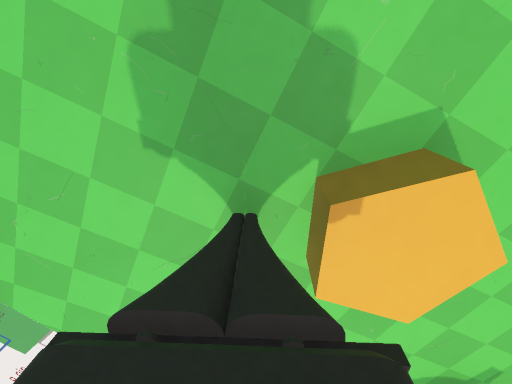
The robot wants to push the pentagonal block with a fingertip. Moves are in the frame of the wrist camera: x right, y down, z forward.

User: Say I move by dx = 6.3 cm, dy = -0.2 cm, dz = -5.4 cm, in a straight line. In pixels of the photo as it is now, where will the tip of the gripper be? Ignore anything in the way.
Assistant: [454, 236]

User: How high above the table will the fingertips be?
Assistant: 4.9 cm

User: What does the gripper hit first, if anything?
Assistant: The pentagonal block

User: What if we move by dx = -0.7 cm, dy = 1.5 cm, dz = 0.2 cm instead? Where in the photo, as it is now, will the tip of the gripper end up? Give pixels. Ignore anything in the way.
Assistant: [231, 250]
